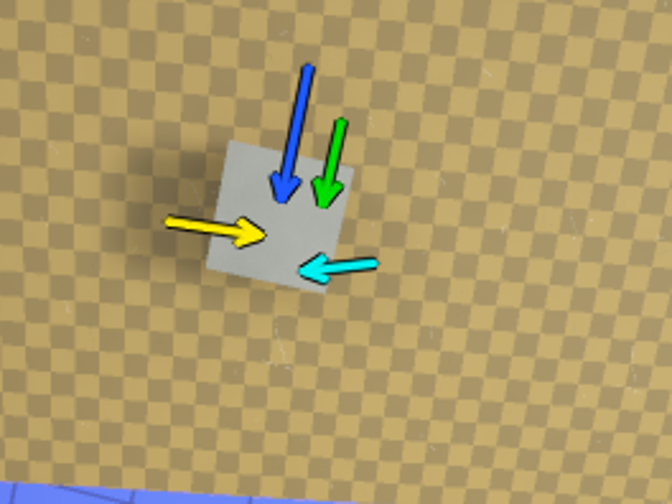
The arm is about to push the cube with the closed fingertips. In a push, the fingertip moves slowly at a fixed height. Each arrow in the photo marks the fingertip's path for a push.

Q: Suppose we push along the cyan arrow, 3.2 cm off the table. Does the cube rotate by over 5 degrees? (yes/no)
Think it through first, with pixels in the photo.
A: The push goes from [373, 263] to [303, 271].
In the photo, it goes mostly left.
The center of mass is at [277, 217].
The push's line passes below the center of mass.
Pushing left, below the center of mass, turns it clockwise.
Answer: yes
